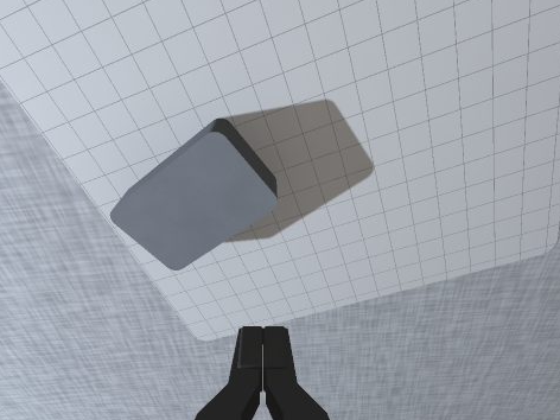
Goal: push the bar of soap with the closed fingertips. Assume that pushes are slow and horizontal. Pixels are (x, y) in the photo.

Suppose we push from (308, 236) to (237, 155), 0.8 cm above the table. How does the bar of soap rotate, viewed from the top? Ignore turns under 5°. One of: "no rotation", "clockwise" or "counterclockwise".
counterclockwise
